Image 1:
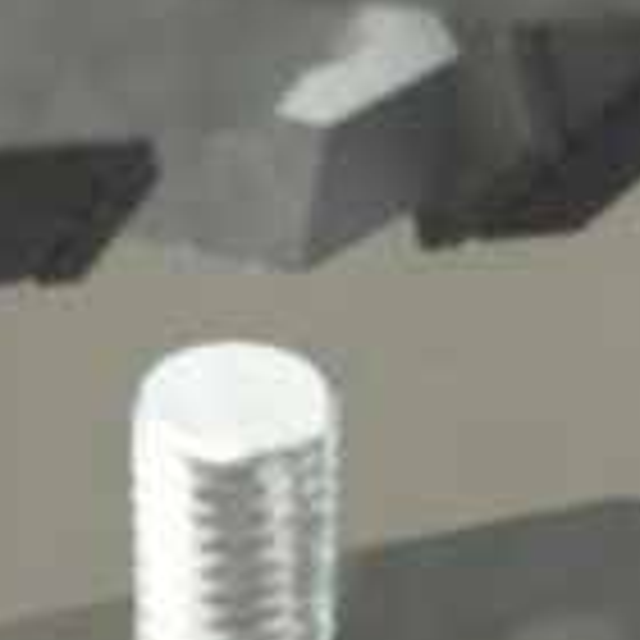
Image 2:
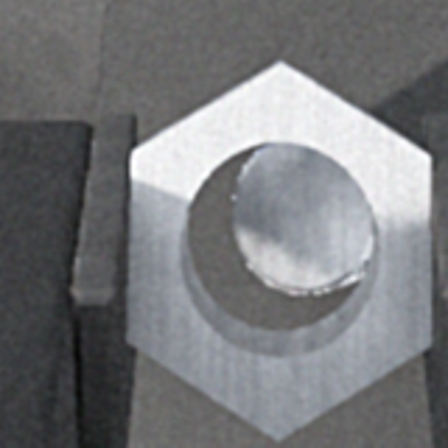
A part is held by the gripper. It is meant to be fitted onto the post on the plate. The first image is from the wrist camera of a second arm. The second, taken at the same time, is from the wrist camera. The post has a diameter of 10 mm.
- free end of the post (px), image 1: x=235, y=395
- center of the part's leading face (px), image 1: x=235, y=158
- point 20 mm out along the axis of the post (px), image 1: x=234, y=37
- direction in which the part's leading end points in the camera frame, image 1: [-0.24, 0.73, 0.64]
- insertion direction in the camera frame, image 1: [-0.11, 0.79, 0.61]
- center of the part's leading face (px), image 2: x=280, y=229
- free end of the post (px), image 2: x=305, y=211
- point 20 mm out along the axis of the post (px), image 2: x=277, y=206
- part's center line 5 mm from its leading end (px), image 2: x=280, y=239
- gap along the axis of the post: 14 mm
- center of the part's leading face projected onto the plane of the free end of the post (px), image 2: x=299, y=230
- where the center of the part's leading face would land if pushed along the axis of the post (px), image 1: x=235, y=409
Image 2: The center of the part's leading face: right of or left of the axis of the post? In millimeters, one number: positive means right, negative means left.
0
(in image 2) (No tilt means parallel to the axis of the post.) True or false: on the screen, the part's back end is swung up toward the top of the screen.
False
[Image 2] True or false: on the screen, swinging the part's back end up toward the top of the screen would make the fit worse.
False
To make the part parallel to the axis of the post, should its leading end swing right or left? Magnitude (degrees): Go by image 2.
right, 5°
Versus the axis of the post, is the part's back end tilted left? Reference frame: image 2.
no
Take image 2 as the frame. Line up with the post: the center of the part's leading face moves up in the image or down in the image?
up
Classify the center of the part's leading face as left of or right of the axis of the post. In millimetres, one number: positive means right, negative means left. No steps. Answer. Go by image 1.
0
